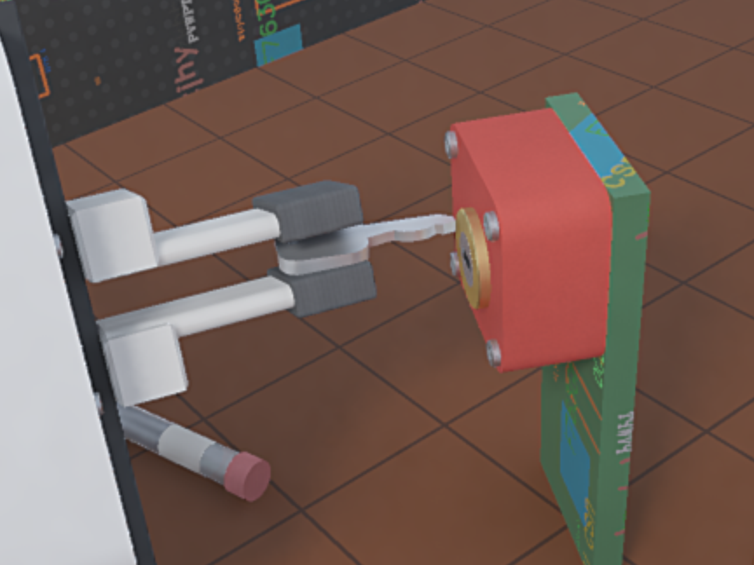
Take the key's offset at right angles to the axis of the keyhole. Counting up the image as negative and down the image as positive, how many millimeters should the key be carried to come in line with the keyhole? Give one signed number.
+8.7 mm
